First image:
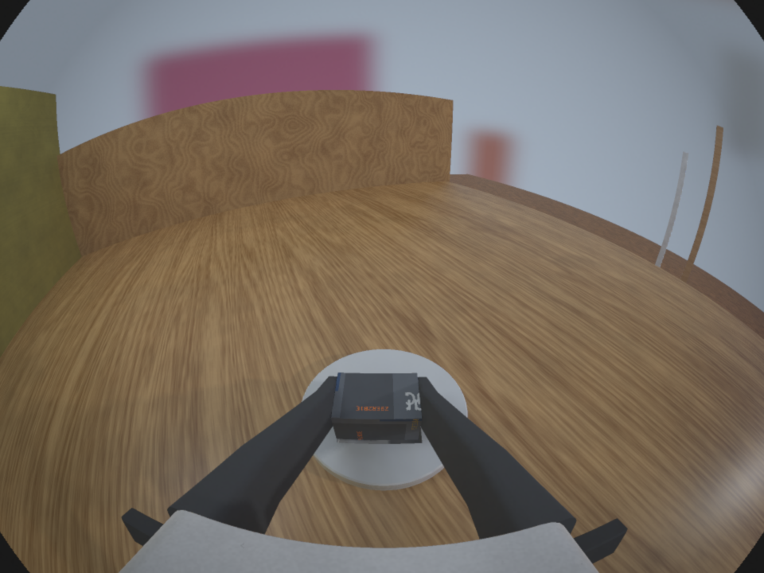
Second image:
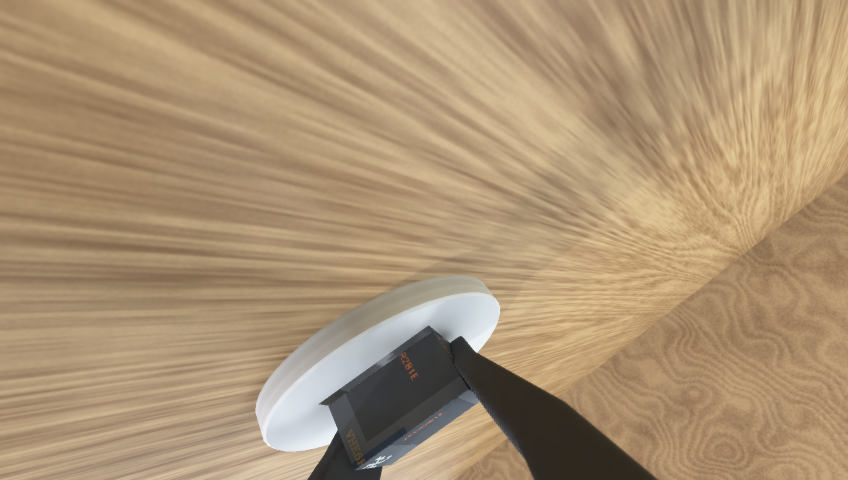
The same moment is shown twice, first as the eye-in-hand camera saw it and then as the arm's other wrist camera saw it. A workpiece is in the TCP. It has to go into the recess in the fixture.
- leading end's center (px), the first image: [377, 417]
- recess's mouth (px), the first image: [379, 419]
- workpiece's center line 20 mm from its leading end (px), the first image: [376, 398]
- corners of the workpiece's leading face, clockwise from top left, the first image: [341, 396], [414, 396], [417, 439], [336, 438]
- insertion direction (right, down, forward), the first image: [0.00, 0.86, 0.52]
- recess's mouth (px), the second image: [391, 371]
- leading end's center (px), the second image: [396, 374]
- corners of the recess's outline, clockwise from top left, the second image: [318, 404], [428, 325], [452, 344], [360, 410]
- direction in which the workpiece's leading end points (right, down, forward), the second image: [-0.49, -0.69, 0.52]
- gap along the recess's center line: 2 mm
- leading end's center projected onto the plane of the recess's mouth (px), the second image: [394, 369]
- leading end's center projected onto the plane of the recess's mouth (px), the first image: [377, 419]
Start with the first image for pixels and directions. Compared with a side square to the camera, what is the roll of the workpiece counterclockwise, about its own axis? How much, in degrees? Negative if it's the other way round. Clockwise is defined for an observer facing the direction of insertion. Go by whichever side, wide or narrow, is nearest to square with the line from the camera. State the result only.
-2
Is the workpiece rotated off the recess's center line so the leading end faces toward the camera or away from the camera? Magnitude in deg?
0°
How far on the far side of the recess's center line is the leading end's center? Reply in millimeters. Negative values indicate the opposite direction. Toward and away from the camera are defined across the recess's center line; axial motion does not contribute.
0
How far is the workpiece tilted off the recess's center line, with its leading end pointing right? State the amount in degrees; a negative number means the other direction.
0
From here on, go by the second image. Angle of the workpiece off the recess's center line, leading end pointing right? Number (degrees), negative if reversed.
0
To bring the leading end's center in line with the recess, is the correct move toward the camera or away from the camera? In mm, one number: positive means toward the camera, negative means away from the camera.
0
